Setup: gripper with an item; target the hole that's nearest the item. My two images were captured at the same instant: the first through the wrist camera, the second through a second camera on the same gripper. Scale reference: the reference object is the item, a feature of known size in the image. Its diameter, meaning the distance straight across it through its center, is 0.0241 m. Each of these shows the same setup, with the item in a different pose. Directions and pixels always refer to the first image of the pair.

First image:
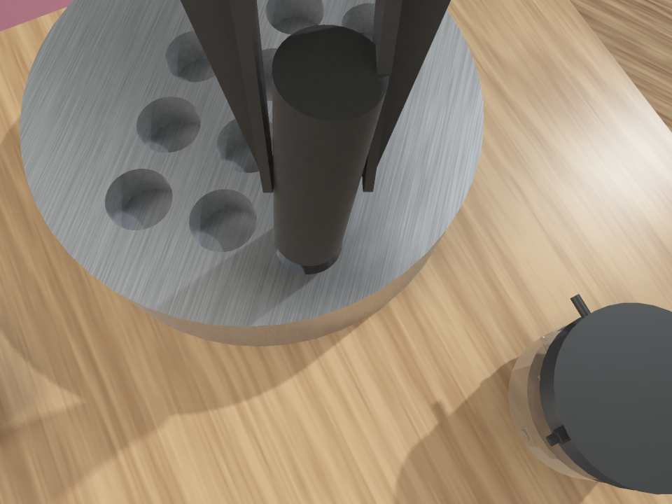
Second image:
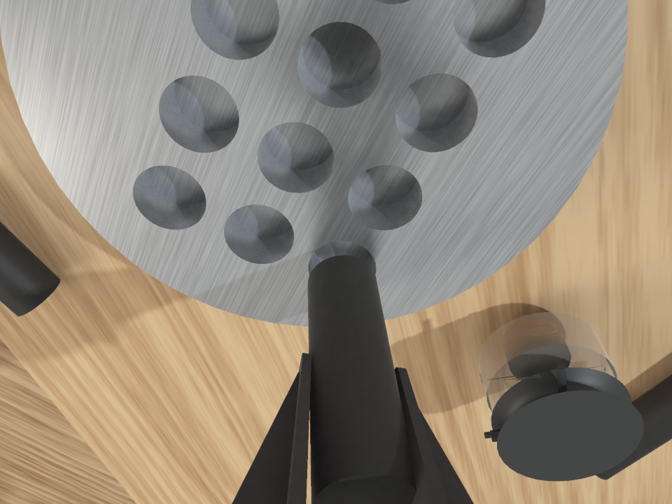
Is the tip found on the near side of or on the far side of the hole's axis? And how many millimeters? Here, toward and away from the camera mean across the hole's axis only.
0.0 mm
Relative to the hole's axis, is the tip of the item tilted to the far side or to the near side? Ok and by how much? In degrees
Near side, 2.8°
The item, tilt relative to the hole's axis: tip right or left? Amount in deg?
Left, 4.4°
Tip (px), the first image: (308, 233)

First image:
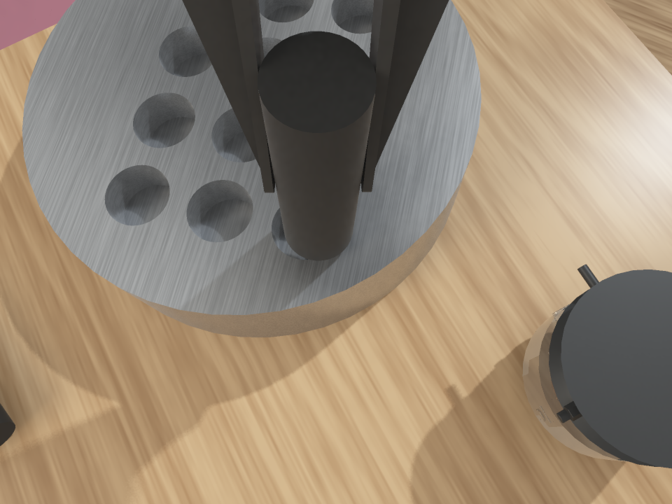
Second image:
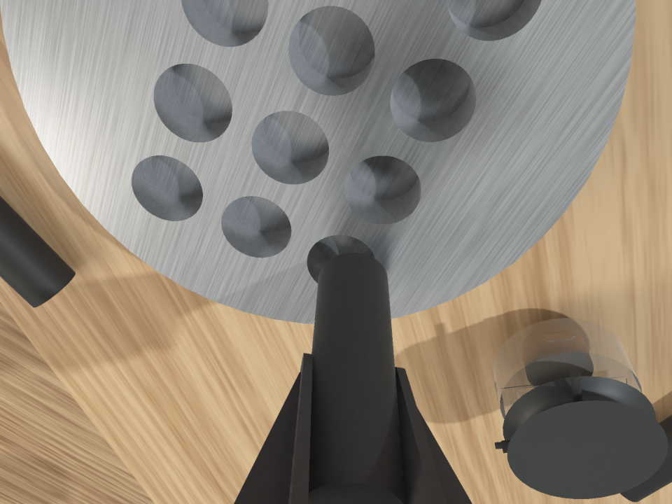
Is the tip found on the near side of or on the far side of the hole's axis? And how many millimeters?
Near side, 3.5 mm
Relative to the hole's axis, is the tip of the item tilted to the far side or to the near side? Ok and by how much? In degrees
Far side, 1.4°
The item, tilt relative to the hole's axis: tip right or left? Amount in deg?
Left, 4.5°
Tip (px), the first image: (318, 227)

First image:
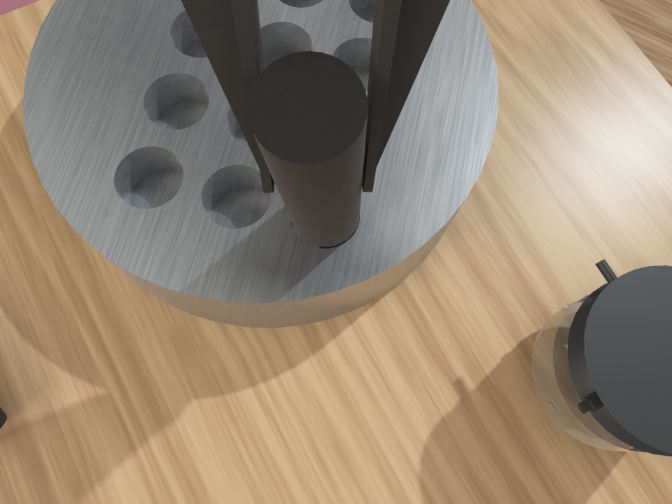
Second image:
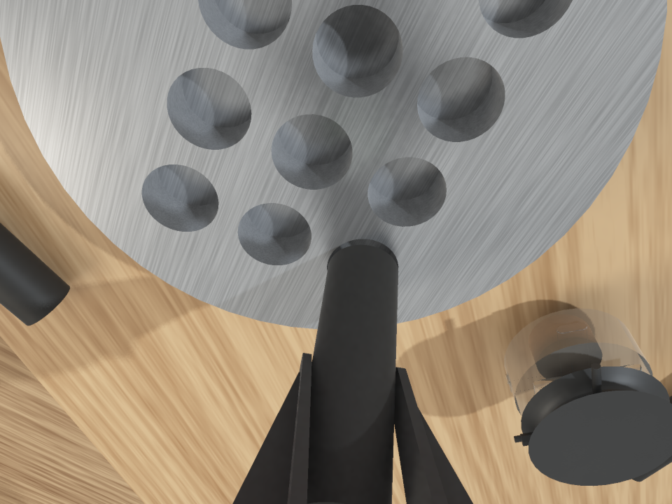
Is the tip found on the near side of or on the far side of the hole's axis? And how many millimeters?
Far side, 0.1 mm
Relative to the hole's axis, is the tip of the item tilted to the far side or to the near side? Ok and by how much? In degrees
Far side, 7.6°
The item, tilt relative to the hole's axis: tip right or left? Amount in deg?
Right, 2.7°
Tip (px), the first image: (325, 213)
